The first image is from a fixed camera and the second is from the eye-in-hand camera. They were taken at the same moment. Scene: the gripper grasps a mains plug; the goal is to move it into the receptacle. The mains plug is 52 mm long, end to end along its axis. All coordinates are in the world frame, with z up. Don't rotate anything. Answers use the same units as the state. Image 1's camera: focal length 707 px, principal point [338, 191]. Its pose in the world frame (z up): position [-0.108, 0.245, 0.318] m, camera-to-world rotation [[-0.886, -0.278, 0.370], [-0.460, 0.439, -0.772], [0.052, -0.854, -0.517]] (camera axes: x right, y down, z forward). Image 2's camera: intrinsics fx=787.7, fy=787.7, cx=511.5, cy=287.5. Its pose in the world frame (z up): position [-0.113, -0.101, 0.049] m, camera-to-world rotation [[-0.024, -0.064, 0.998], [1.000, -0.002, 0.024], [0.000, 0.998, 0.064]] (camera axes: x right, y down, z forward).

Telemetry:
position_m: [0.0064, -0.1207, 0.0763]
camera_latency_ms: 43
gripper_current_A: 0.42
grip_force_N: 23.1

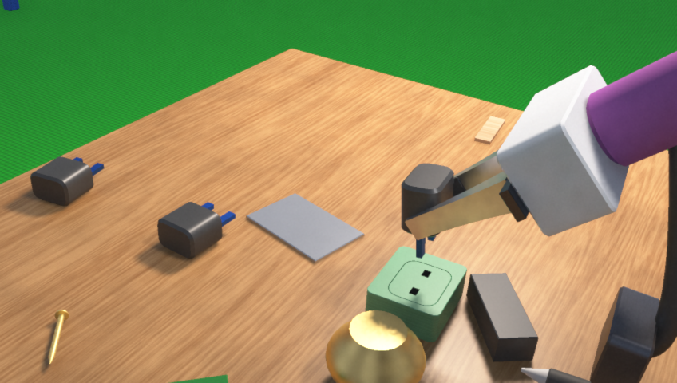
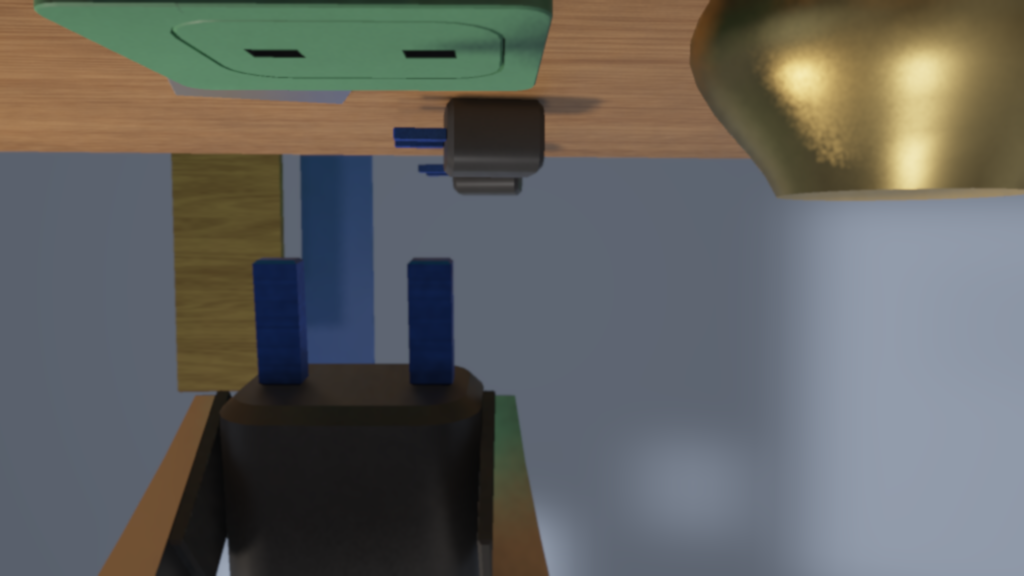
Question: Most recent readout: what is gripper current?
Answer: 0.42 A
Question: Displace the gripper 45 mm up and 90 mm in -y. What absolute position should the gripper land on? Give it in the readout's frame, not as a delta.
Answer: [0.0064, -0.2107, 0.1213]
